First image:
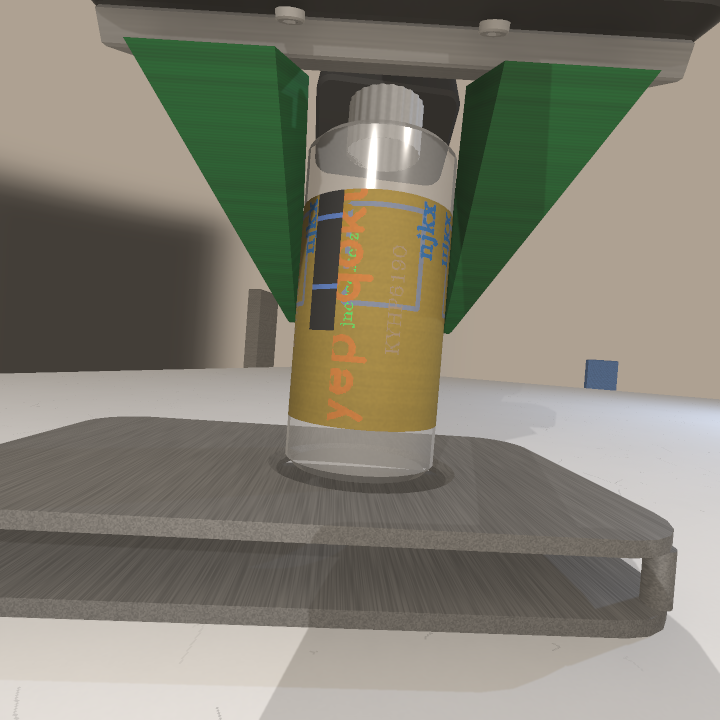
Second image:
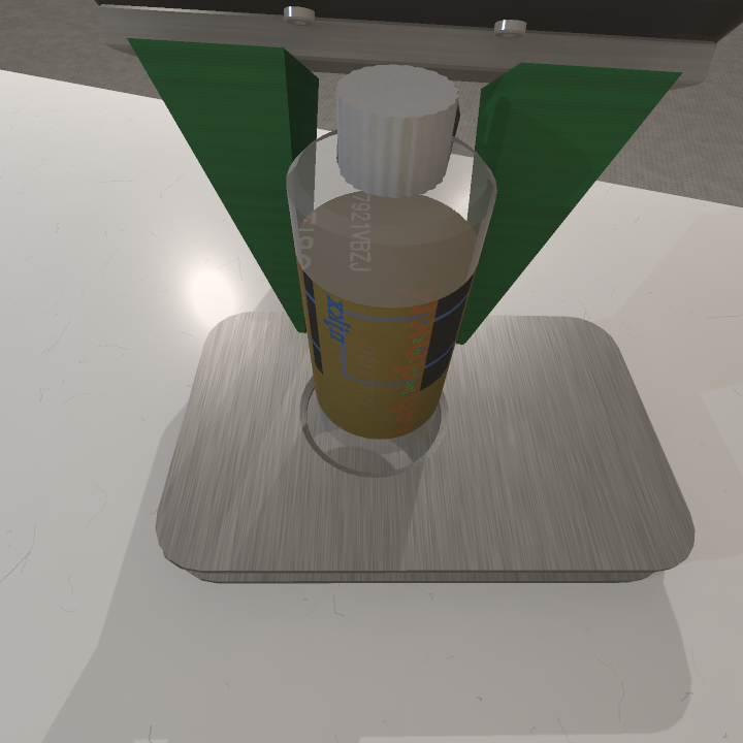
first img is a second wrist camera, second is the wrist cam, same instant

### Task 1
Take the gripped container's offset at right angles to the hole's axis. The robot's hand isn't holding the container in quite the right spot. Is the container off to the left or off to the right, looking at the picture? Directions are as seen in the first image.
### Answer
It's off to the left.
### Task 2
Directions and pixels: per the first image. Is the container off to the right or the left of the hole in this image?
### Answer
The left
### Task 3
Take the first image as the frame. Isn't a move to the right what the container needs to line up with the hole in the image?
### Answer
Yes
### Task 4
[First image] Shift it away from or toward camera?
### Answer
Away
